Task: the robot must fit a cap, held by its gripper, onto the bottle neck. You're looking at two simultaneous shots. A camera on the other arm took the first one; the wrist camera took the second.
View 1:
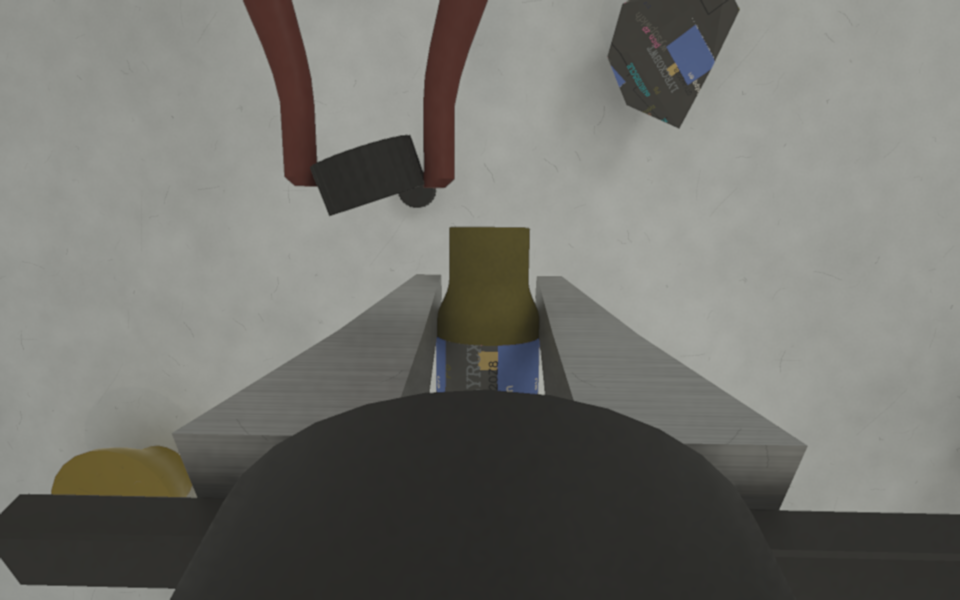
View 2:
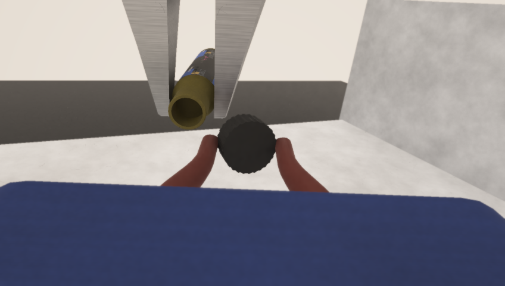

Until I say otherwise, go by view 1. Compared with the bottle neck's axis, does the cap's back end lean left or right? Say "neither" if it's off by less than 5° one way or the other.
Left
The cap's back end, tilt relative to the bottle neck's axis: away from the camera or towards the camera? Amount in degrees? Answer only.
Towards, 4°
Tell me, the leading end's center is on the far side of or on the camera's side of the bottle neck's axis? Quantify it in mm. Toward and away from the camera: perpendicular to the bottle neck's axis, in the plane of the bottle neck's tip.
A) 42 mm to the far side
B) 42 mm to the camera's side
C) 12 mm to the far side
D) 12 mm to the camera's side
C
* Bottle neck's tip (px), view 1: [489, 226]
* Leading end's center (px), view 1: [378, 199]
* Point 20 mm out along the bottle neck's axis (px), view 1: [491, 129]
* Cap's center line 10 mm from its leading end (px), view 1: [363, 156]
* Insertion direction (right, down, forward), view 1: [-0.01, 0.99, 0.14]
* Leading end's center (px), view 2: [242, 139]
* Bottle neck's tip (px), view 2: [187, 112]
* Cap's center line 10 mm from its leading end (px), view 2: [249, 147]
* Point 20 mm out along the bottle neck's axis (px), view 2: [177, 131]
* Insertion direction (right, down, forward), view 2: [0.02, -0.44, 0.90]
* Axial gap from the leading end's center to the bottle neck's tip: 6 mm
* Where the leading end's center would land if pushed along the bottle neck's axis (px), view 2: [243, 133]
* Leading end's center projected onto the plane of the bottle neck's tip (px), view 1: [379, 225]
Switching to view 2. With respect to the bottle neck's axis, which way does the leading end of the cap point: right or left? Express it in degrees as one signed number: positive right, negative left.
-16
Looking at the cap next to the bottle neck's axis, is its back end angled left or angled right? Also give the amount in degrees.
Right, 16°
